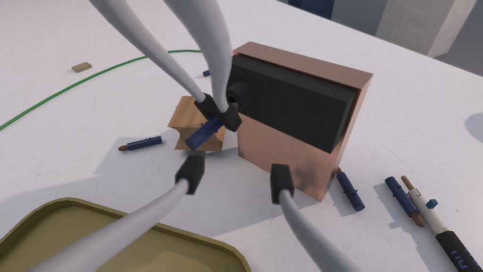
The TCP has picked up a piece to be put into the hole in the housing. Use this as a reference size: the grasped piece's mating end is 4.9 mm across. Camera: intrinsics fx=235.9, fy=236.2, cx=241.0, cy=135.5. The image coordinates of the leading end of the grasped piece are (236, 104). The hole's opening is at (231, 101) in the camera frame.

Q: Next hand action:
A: Tilt the piece's tail end 3° up in the image, pivoting on its tip. Move the piece 3.5 mm up in the image and 2.2 mm away from the camera. Then slide it straight in.
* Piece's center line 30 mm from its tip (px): (200, 136)
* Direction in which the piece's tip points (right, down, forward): [0.58, -0.59, 0.56]
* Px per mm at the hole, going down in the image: 1.8
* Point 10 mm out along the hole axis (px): (219, 109)
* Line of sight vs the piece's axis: 52°
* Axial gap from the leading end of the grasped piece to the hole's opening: 0.2 mm
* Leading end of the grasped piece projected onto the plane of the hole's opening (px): (237, 104)
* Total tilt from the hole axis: 3°
